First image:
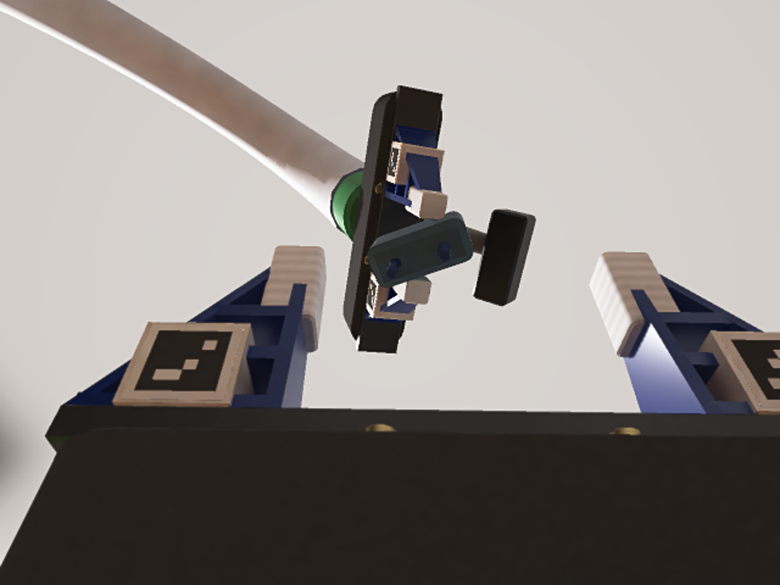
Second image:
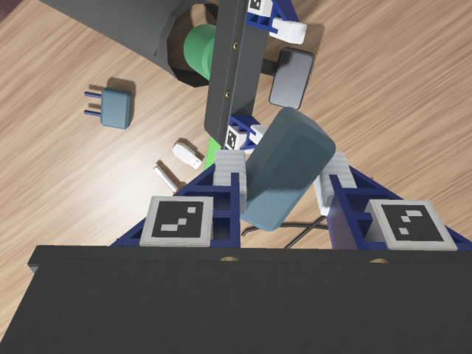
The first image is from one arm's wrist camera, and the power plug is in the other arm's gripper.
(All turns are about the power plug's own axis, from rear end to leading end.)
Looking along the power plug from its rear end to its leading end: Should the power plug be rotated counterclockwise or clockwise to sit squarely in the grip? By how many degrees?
counterclockwise, 29.7°
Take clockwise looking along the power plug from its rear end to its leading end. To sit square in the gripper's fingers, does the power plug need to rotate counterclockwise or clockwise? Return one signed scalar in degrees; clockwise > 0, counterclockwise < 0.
-29.7
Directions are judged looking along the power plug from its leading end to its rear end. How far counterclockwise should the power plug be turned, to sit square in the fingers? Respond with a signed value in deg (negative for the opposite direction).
-29.7
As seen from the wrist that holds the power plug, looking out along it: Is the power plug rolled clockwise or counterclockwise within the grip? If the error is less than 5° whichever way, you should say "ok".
clockwise
